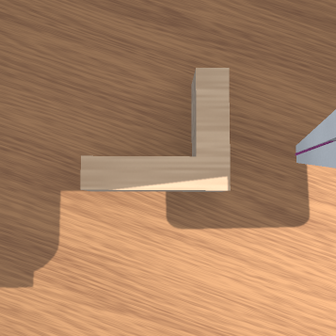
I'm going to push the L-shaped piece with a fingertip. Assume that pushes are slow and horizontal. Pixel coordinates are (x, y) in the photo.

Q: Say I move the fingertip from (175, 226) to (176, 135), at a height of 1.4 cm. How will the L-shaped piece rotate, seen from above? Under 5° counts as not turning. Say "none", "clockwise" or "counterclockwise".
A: none
